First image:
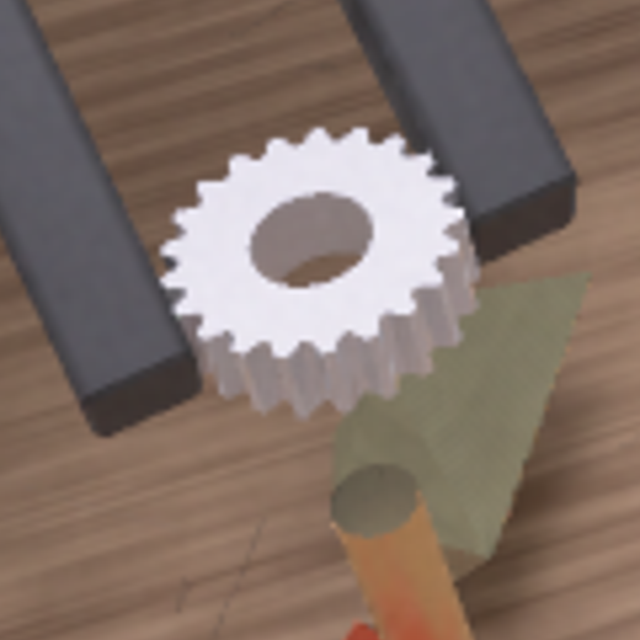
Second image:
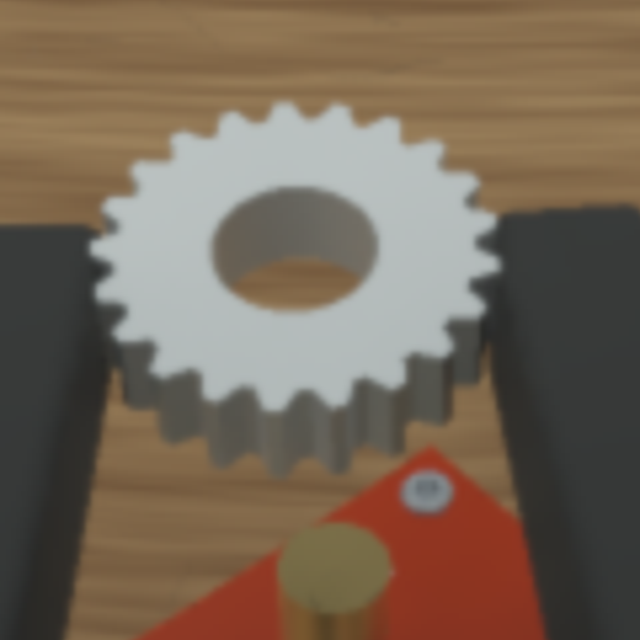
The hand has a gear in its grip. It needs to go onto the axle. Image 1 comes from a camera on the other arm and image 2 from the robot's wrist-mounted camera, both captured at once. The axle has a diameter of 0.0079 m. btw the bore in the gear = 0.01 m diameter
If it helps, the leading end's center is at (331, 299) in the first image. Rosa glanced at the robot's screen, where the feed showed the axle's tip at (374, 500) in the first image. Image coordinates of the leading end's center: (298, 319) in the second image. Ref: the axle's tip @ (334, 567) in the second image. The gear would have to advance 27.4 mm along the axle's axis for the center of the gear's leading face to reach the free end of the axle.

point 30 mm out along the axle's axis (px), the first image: (291, 276)
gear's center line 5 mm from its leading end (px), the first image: (317, 257)
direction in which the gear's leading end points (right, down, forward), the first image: [0.15, 0.65, 0.74]
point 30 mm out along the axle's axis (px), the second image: (334, 314)
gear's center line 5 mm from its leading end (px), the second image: (295, 270)
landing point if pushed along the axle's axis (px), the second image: (302, 548)
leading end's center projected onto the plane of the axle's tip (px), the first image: (405, 503)
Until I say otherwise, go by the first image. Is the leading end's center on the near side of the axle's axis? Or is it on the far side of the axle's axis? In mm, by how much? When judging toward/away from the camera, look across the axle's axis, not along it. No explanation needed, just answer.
near side, 1 mm
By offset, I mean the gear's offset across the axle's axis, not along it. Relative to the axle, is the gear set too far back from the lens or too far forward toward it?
Too far forward toward the lens, 1 mm.
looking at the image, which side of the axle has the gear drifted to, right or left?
right
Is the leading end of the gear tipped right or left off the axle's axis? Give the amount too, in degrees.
left, 1.1 degrees
